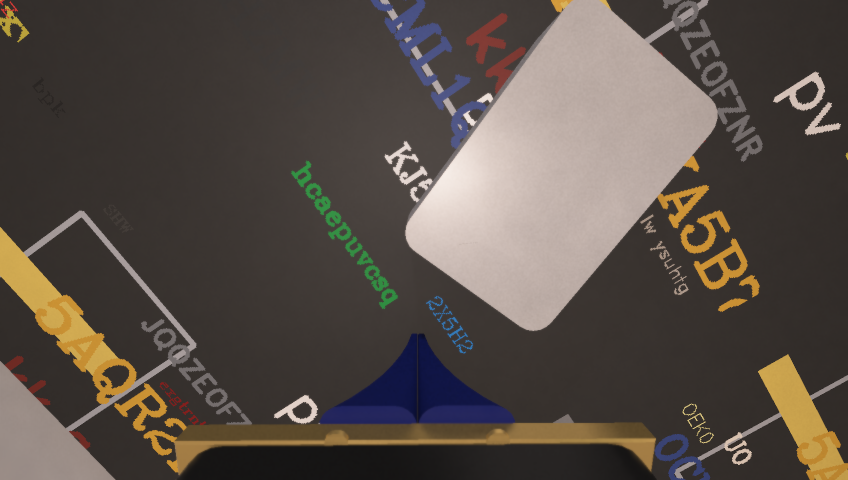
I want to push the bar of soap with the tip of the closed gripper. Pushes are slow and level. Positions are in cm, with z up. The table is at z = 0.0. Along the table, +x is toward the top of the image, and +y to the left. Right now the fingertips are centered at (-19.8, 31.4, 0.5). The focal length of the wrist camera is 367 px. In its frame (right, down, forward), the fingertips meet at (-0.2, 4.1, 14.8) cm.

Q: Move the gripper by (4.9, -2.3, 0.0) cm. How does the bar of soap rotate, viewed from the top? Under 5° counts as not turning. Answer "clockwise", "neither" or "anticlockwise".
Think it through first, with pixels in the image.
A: The push goes from (417, 340) to (477, 218).
In the image, it goes mostly up.
The center of mass is at (543, 176). Projected to the push's height, it's at (535, 176).
The push's line passes left of the center of mass.
Pushing up, left of the center of mass, turns it clockwise.
Answer: clockwise

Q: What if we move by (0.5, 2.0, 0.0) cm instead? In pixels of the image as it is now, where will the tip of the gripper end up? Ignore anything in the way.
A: (368, 330)

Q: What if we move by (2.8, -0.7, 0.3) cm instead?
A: (435, 276)

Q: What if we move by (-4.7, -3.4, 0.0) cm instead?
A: (497, 442)

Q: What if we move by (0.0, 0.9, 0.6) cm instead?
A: (394, 347)

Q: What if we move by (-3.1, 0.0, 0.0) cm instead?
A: (418, 410)
